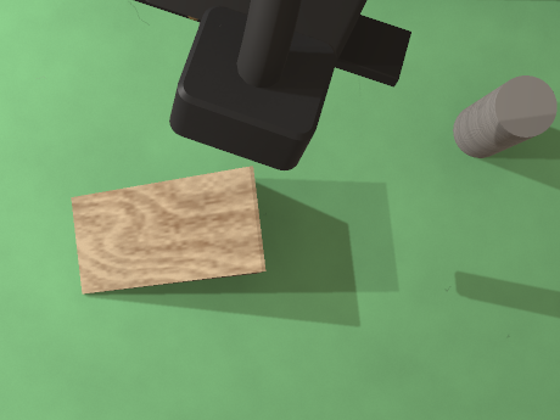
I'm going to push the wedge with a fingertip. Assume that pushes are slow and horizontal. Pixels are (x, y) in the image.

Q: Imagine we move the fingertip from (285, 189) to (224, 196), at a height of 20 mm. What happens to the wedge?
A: It slides, and turns counterclockwise by about 10° (seen from above).
